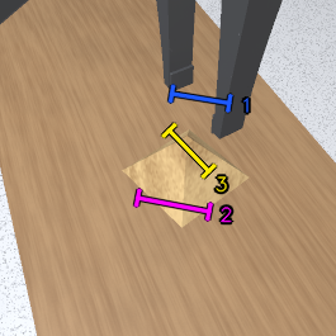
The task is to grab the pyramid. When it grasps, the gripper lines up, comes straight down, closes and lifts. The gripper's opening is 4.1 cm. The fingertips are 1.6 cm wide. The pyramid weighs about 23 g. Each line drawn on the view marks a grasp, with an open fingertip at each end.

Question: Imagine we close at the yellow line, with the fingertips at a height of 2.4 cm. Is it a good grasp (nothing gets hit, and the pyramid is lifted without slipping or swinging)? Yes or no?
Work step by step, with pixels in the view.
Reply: Open fingertips: (169, 130) and (208, 171)
Way in: clear.
The fingers overlap it by 0.8 cm from their tips.
They meet a corner or a slope.
That's too steep for friction to hold.
Answer: No
